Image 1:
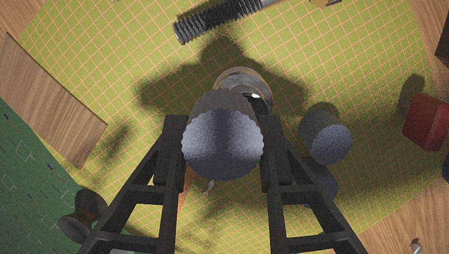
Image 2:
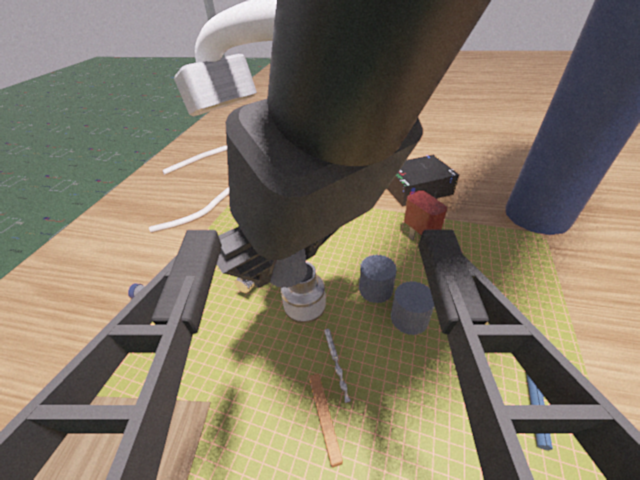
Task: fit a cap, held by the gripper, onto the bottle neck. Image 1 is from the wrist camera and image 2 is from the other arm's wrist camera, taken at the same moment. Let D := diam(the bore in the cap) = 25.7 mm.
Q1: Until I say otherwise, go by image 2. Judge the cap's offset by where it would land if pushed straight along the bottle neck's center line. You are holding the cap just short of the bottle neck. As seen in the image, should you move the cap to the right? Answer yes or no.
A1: Yes
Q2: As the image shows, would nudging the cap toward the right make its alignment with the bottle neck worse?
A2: No
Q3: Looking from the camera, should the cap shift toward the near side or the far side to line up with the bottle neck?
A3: Far side
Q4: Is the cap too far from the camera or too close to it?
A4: Too close to the camera, by 5.5 mm.
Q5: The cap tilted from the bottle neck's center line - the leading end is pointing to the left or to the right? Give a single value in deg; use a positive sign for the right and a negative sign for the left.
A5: +1
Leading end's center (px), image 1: x=222, y=118
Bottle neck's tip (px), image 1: x=246, y=114
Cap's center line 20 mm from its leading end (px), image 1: x=222, y=136
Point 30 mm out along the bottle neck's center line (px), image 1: x=253, y=139
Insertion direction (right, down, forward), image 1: [-0.01, -0.38, 0.93]
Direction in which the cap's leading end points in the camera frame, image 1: [0.00, -0.37, 0.93]
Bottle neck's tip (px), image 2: x=300, y=271
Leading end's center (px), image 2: x=286, y=272
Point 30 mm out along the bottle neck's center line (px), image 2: x=297, y=243
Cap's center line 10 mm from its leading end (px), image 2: x=285, y=263
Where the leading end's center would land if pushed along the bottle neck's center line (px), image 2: x=287, y=278
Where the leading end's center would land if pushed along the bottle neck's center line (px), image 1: x=222, y=113
